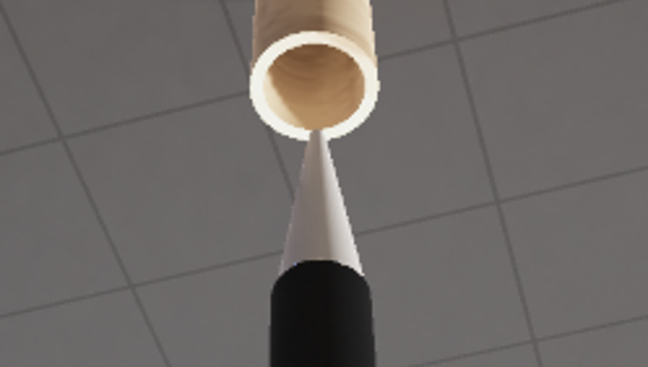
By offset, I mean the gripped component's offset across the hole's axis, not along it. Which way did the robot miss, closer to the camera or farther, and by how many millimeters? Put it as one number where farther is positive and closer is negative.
+2 mm
